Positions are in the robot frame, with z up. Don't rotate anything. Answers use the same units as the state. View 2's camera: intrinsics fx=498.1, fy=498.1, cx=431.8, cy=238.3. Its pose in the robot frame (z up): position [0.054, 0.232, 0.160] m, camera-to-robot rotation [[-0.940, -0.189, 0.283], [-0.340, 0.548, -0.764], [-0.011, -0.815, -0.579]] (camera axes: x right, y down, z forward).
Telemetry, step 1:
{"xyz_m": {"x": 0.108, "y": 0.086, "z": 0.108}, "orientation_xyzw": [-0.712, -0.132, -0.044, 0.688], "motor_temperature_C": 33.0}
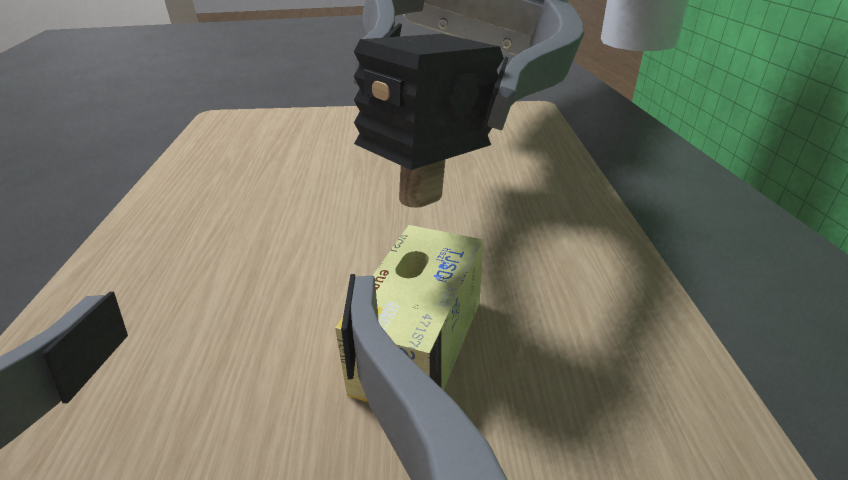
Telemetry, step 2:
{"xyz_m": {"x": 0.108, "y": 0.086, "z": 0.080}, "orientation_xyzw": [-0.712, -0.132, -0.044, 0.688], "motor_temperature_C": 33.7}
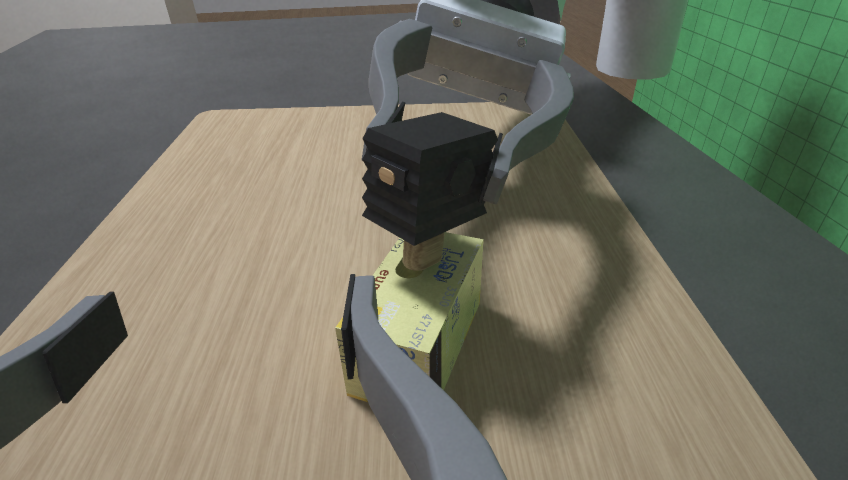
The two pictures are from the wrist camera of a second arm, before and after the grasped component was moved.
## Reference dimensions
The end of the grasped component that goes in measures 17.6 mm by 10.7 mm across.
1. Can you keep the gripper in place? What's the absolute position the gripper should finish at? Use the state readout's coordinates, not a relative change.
{"x": 0.108, "y": 0.086, "z": 0.080}
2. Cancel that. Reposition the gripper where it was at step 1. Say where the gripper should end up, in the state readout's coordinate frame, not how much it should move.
{"x": 0.108, "y": 0.086, "z": 0.108}
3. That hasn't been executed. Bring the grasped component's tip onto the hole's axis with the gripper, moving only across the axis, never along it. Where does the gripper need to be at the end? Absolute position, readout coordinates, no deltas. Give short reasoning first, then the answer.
Now at {"x": 0.108, "y": 0.086, "z": 0.080}
Move by {"x": 0.004, "y": 0.000, "z": 0.000}
x: 0.108 + 0.004 = 0.112
y: 0.086 + 0.000 = 0.086
z: 0.080 + 0.000 = 0.080
Final answer: {"x": 0.112, "y": 0.086, "z": 0.080}
